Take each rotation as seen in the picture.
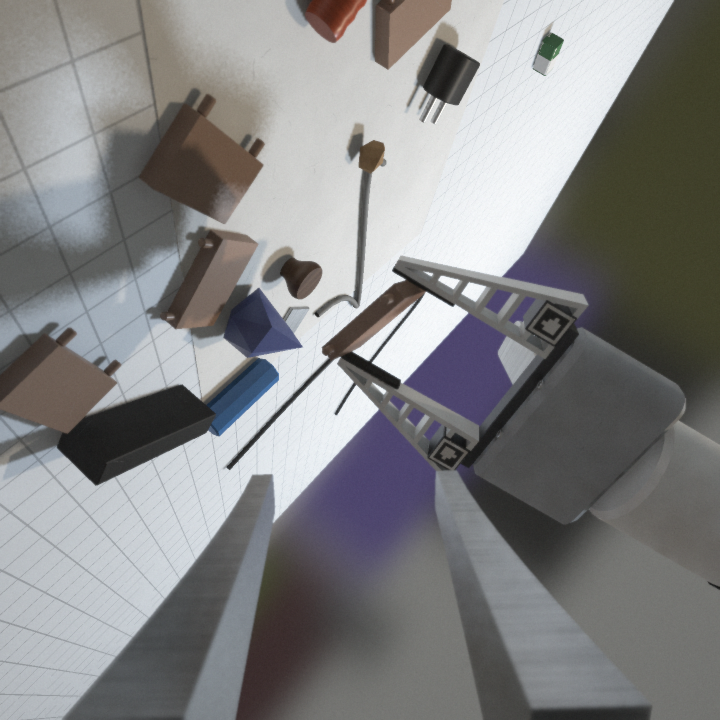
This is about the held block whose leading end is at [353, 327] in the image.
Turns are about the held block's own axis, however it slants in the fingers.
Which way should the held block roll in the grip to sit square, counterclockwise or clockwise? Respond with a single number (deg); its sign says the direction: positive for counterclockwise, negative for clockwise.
17
